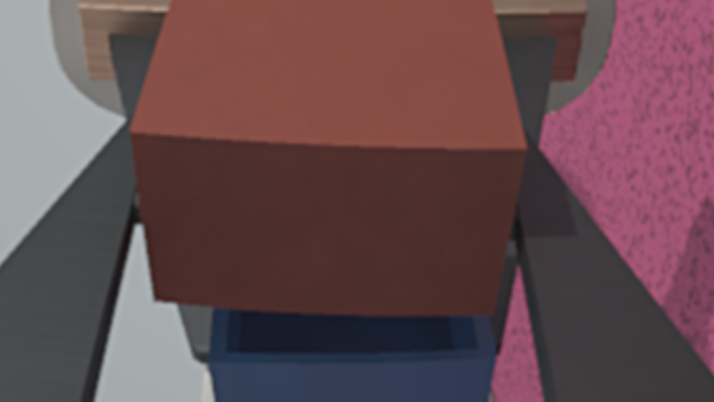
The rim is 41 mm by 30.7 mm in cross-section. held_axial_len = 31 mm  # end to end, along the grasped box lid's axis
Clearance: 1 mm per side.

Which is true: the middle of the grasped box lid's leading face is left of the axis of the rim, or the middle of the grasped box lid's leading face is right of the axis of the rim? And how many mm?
Left, 3.6 mm

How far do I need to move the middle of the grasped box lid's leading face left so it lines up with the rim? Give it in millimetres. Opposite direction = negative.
-3.6

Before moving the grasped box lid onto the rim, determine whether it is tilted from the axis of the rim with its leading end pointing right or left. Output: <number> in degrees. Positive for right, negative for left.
-1

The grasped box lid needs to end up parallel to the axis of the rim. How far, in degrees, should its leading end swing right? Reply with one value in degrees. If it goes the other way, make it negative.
1

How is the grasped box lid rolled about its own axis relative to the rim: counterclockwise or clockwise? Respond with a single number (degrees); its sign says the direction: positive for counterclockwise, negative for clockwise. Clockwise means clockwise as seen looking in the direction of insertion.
-2

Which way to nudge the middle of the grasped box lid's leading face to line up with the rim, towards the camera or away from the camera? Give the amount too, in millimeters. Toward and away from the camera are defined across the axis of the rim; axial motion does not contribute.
Towards, 1.8 mm

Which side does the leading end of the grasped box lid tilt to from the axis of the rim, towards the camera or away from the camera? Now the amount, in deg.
Away, 1°
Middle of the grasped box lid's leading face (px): [325, 224]
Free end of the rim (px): [348, 286]
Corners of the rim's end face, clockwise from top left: [221, 217], [468, 216], [497, 357], [207, 362]
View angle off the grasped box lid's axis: 44°
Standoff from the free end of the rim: 11.9 mm
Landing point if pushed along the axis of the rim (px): [325, 277]
